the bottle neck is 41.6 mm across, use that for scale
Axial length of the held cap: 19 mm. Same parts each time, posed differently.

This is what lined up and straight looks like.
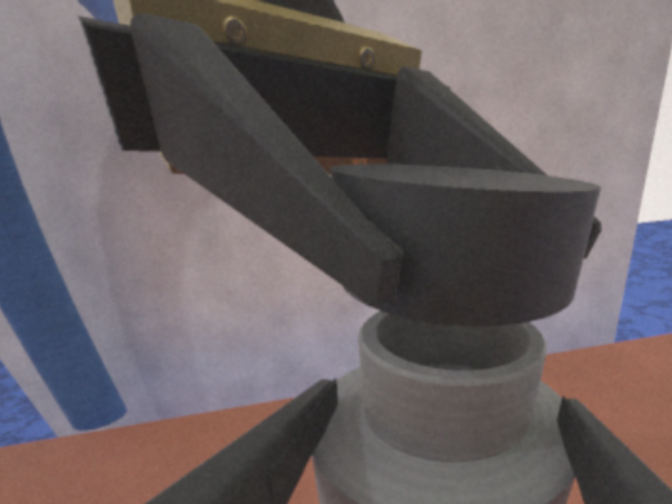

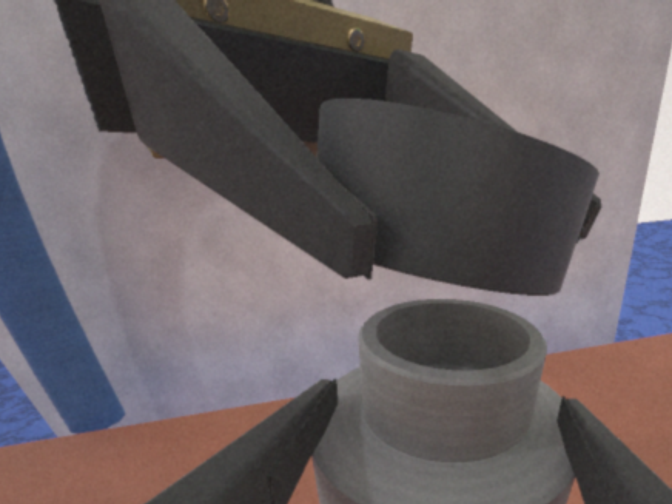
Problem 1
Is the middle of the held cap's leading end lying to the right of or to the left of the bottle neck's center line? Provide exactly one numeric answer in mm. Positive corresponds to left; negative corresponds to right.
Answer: +4
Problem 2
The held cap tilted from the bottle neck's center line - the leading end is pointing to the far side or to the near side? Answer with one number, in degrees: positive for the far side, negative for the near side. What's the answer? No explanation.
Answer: -8
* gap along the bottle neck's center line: 16 mm

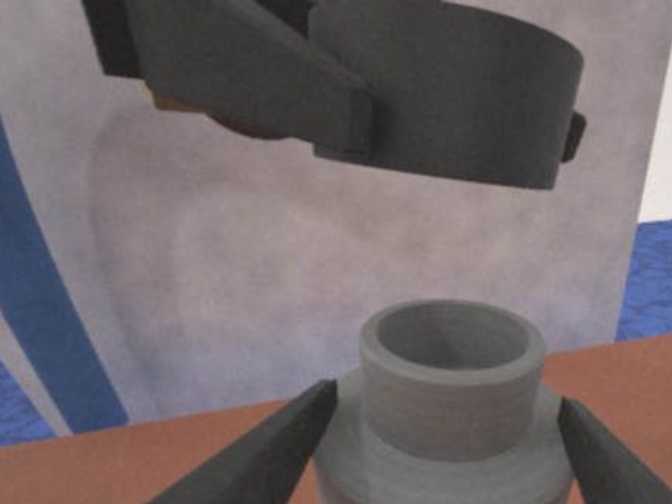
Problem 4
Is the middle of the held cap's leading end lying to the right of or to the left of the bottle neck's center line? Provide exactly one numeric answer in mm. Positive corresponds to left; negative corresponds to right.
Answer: +5
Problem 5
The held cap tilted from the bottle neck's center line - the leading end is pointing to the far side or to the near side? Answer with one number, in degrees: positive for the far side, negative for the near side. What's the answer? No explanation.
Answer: -2
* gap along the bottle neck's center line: 30 mm

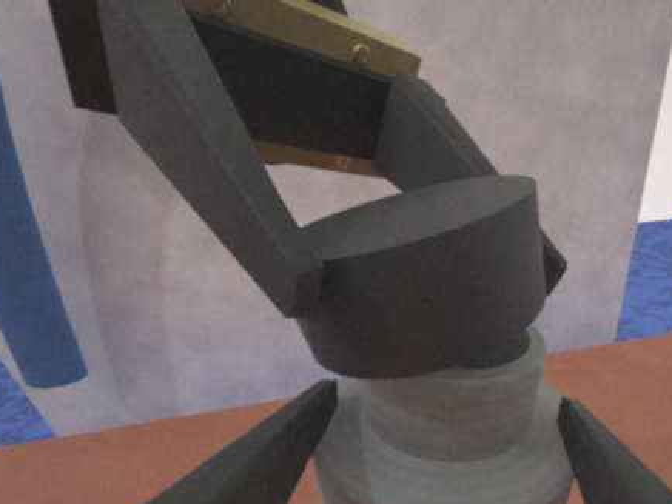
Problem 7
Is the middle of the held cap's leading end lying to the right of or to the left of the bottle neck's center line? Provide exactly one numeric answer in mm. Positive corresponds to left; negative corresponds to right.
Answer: +6
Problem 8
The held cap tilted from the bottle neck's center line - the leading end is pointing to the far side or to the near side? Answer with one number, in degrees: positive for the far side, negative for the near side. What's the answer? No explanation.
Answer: +3
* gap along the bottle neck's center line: 7 mm

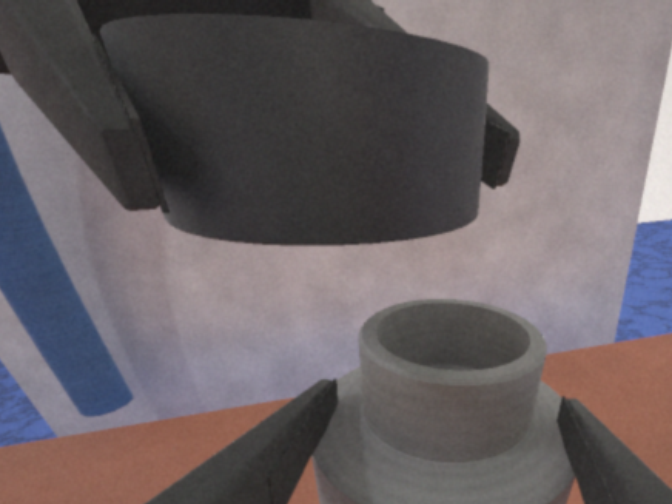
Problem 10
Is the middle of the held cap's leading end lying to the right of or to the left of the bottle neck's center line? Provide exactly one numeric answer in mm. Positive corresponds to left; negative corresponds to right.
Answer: +22
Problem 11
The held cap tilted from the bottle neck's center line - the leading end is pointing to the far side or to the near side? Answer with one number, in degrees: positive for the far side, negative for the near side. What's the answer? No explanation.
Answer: +1
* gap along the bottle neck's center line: 25 mm

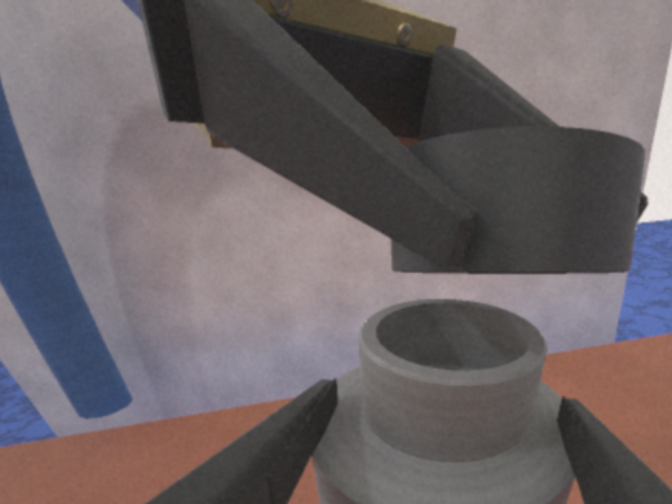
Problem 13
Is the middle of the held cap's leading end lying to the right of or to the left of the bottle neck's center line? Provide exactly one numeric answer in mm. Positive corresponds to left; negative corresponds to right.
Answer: -10
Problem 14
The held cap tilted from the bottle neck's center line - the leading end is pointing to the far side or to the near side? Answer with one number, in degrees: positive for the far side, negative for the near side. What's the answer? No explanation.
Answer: -15
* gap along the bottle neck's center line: 14 mm

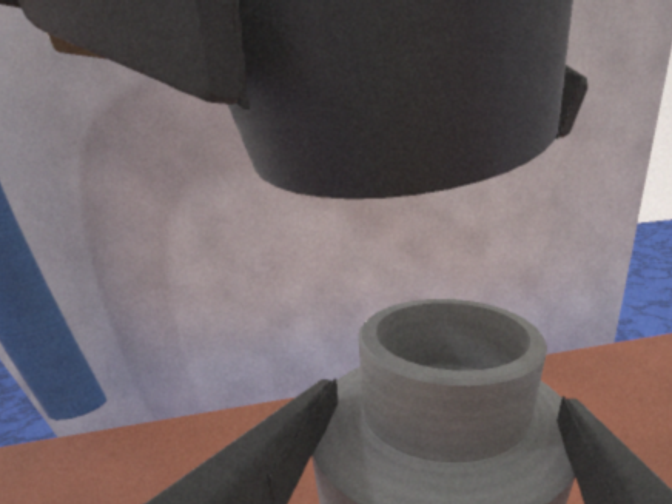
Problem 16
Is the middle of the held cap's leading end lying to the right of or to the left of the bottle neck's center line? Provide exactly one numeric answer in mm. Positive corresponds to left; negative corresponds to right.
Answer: +10
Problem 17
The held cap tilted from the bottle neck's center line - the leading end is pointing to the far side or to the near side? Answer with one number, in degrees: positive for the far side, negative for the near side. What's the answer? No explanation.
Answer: +16
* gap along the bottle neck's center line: 36 mm

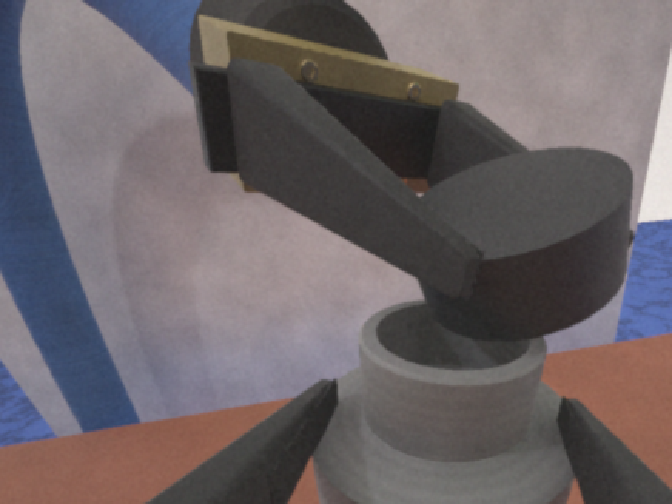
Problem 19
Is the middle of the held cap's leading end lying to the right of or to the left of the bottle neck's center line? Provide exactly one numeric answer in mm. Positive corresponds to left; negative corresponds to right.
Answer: -14
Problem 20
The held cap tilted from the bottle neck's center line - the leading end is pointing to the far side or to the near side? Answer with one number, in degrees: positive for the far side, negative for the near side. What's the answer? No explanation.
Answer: +18
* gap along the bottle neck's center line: 10 mm
